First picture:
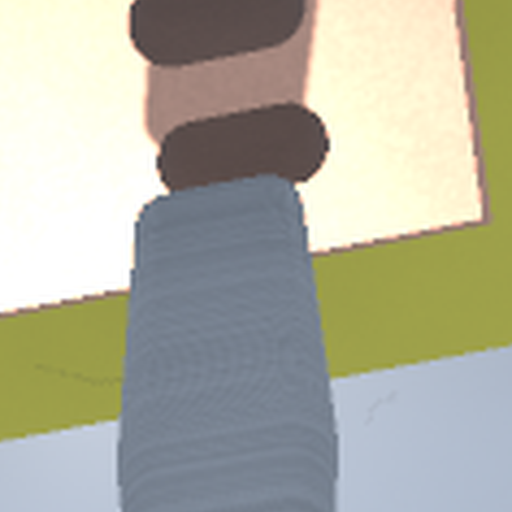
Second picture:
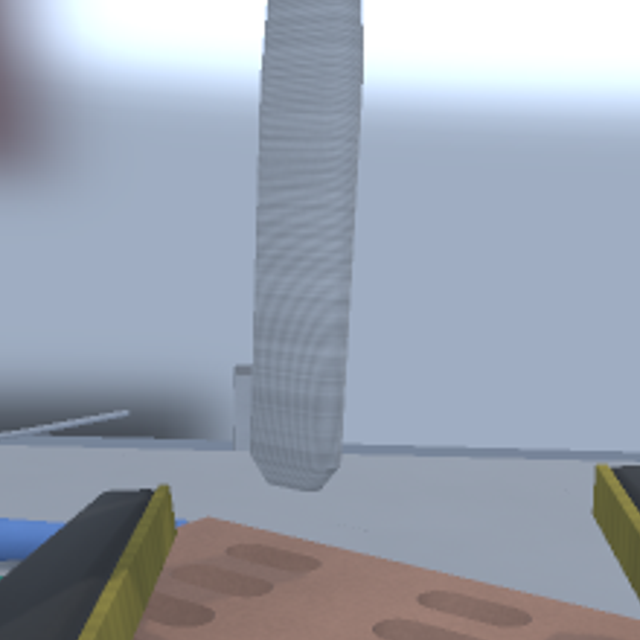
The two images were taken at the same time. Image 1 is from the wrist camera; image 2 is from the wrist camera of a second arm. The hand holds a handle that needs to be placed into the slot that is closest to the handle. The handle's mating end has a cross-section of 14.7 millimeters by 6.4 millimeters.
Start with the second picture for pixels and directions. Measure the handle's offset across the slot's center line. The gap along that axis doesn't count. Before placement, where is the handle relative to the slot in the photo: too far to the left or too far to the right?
It's too far to the right.

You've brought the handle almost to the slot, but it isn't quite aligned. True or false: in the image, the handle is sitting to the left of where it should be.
False
